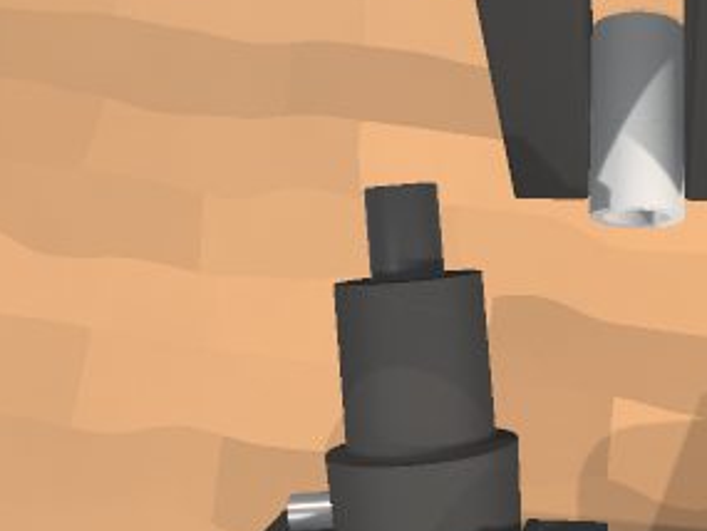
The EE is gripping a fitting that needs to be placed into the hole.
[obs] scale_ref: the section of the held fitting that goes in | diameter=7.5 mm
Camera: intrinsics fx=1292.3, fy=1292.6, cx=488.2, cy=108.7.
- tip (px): [400, 184]
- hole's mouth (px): [636, 217]
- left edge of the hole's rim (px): [603, 216]
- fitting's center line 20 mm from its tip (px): [416, 381]
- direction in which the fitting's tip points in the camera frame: [-0.09, -0.99, 0.06]
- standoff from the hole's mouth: 2.5 mm
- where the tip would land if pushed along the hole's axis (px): [401, 161]
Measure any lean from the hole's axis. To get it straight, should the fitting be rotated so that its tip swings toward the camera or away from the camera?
Away from the camera
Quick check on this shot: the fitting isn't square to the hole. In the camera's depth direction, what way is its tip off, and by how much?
Toward the camera, 14.5°
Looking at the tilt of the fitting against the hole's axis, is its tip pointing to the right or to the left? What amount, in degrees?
7.0° left
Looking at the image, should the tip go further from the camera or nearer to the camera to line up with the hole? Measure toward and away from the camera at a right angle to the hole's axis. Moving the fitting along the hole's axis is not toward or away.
further
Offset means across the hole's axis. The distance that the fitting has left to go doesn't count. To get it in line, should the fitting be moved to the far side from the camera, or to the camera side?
To the far side from the camera, 21.2 mm.
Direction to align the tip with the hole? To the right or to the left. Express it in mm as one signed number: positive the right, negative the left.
26.0
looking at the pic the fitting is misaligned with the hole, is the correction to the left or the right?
to the right
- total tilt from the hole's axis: 16.1°
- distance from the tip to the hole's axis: 33.6 mm
